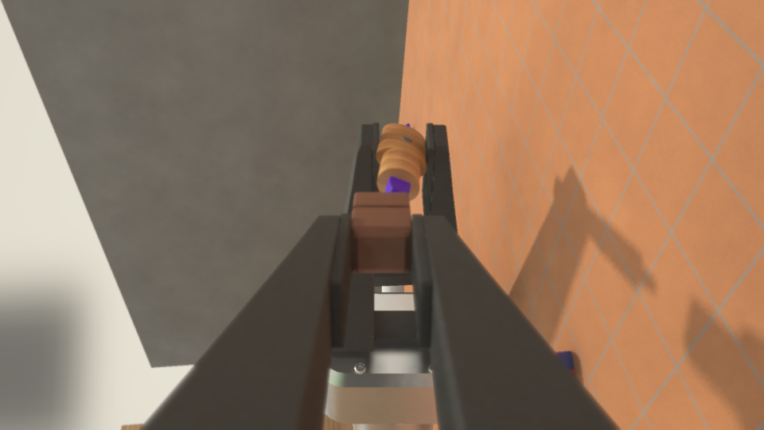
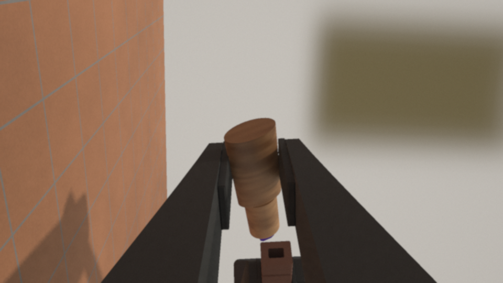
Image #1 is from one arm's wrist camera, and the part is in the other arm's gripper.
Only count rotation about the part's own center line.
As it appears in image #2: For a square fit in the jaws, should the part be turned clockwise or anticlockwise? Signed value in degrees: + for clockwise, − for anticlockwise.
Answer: +21
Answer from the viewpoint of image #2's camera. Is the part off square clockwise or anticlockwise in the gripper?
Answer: Anticlockwise
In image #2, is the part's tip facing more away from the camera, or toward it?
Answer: Away
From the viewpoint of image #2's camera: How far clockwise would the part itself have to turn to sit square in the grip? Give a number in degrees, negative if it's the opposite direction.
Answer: +21
